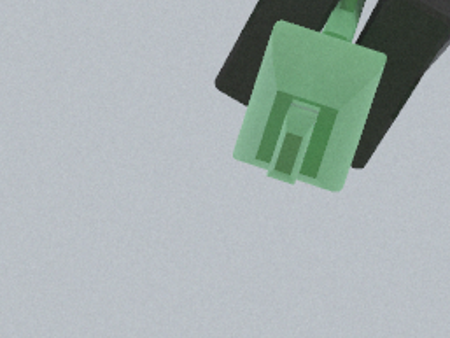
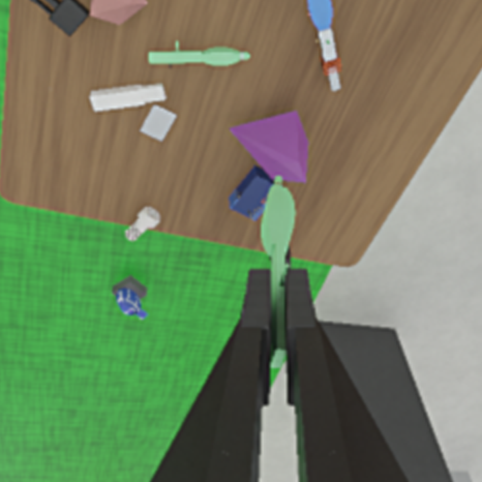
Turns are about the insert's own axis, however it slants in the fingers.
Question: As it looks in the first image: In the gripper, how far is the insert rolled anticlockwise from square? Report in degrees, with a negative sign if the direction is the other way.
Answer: 11.9

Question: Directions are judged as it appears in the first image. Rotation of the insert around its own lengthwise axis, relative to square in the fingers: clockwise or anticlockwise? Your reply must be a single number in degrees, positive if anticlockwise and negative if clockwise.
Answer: 11.9

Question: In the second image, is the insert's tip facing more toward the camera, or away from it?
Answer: away

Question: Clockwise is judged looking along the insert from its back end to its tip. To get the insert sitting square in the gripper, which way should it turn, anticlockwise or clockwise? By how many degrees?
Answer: anticlockwise, 11.9 degrees
